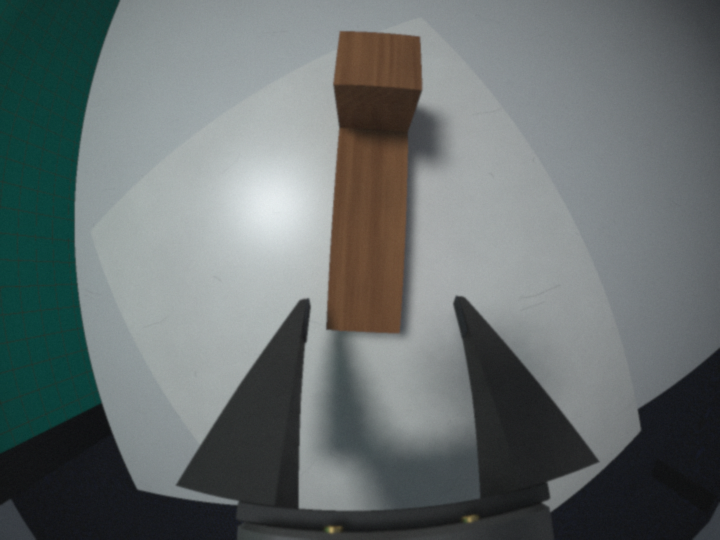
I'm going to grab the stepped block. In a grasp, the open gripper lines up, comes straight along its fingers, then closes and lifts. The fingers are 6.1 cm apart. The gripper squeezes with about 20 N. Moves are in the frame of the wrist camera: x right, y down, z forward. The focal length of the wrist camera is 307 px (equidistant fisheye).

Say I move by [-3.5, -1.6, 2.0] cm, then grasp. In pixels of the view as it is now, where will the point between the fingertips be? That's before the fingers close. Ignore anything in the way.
[307, 264]

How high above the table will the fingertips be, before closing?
1.2 cm

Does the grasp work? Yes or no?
No

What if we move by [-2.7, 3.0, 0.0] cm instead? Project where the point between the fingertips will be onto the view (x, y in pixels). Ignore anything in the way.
[320, 370]
